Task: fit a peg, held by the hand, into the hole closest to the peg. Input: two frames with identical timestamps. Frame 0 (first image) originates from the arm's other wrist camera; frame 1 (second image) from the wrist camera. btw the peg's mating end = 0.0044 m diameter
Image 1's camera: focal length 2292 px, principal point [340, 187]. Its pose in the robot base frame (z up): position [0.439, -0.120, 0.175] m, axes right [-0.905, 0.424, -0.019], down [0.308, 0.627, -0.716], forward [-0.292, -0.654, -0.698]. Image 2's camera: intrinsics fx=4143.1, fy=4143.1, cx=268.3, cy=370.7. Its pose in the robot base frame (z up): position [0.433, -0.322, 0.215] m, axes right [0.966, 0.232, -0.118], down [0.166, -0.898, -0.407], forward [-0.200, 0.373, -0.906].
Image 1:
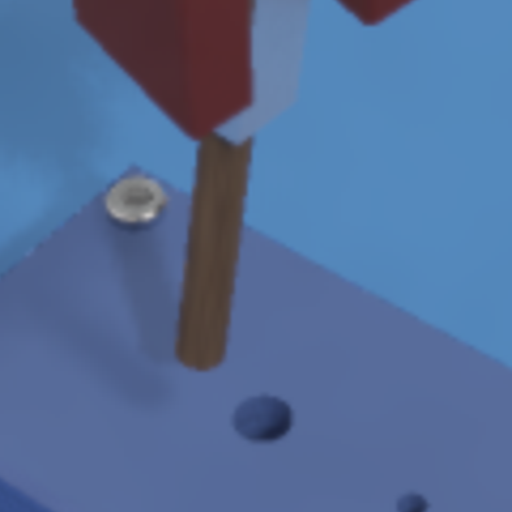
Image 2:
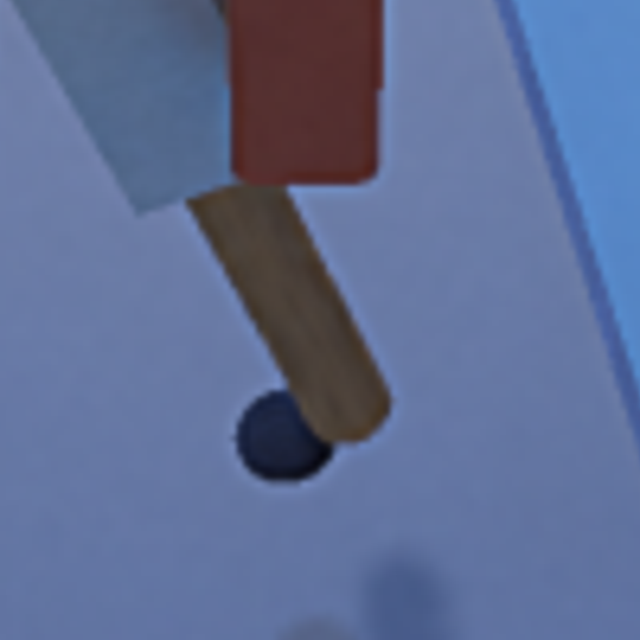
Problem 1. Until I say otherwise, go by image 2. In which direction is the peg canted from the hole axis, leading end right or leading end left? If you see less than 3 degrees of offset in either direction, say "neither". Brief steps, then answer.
Leading end at [349, 405]
30 mm back along its center line: [187, 104]
If it were straight, that would be at [279, 130]
The difference has a component of 82.4 px left
At about 22.92 px/mm, that's 82.4 / 22.92 = 3.6 mm
Its back end leans asin(3.6 / 30) = 7° that way, so its leading end points right
Answer: Right

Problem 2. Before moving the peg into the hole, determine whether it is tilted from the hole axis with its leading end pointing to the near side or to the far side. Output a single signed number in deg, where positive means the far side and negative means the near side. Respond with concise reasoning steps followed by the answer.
Leading end at [349, 405]
30 mm back along its center line: [187, 104]
If it were straight, that would be at [279, 130]
The difference has a component of 52.8 px to the far side
At about 20.17 px/mm, that's 52.8 / 20.17 = 2.6 mm
Its back end leans asin(2.6 / 30) = 5° that way, so its leading end points to the near side
Answer: -5

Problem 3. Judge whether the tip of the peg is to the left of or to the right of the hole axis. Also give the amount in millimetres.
Right, 3.5 mm

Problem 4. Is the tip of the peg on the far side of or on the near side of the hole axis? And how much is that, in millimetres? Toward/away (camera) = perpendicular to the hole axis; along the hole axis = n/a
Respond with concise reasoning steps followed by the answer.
Image 2: leading end at [349, 405], hole at [286, 436]
Image 1: leading end at [200, 352], hole at [262, 418]
Let g be the gap along the axis, d the offset away from image 2's camera, and s the offset to the right in image 2
s ≈ 3.5 mm
In image 2 it looks 0.6 mm out along the axis: 0.41 g + 0.91 d - 0.02 s = 0.6
In image 1 it looks 6.1 mm out along the axis: 0.64 g - 0.51 d - 0.57 s = 6.1
Solving: g = 9.7 mm, d = -3.7 mm
Answer: Near side, 3.7 mm

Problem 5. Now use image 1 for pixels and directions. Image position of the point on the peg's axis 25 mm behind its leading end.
[226, 134]

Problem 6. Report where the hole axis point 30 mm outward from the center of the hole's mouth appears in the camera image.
[247, 178]

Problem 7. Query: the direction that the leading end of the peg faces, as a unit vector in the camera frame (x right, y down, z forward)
[-0.12, 0.74, 0.66]

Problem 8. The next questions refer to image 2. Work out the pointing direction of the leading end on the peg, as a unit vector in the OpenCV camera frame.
[0.25, 0.45, 0.86]

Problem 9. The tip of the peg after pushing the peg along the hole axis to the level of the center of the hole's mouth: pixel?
[367, 479]

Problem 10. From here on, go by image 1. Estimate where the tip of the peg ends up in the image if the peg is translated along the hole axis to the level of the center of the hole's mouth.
[206, 424]
